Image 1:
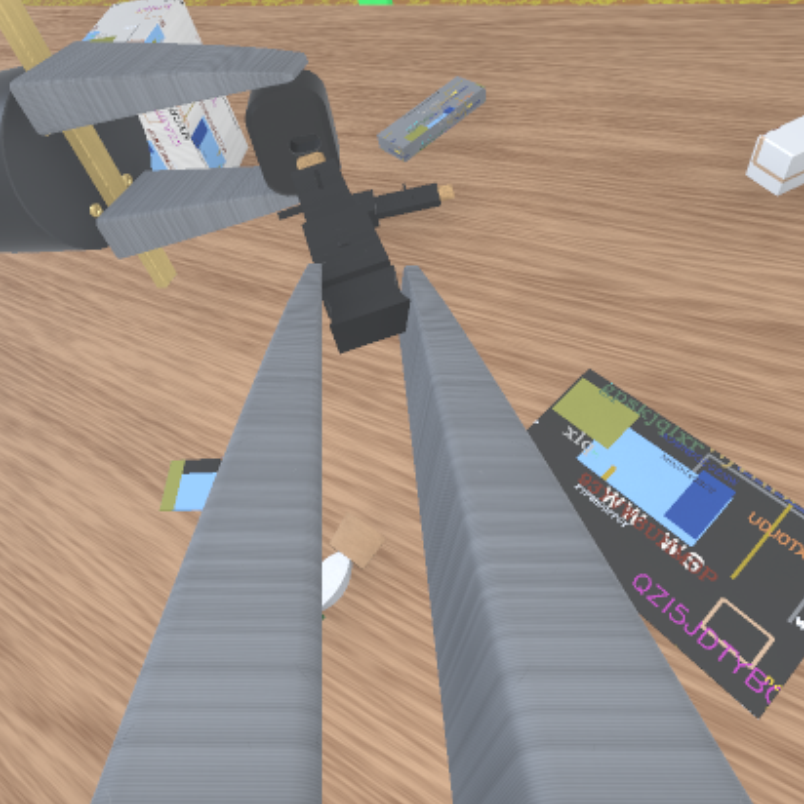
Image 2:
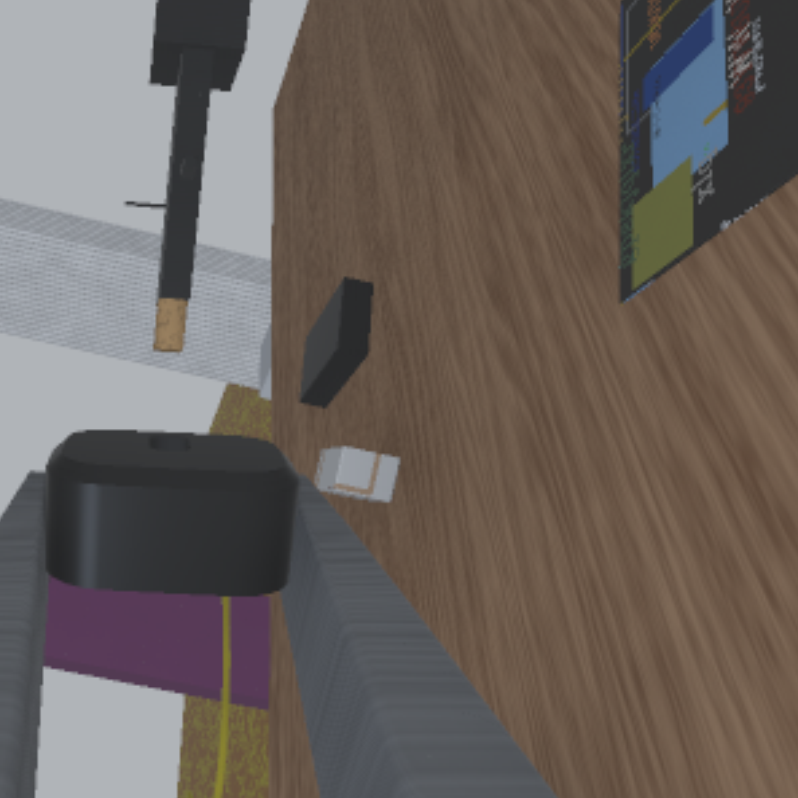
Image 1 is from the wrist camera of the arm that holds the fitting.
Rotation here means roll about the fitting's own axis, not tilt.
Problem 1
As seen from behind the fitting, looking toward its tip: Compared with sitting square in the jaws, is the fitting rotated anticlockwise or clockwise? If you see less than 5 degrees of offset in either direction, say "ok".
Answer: anticlockwise
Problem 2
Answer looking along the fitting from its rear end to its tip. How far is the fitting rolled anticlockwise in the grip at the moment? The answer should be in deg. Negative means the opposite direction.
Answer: 17
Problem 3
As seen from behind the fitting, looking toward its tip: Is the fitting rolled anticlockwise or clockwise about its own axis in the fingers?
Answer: anticlockwise
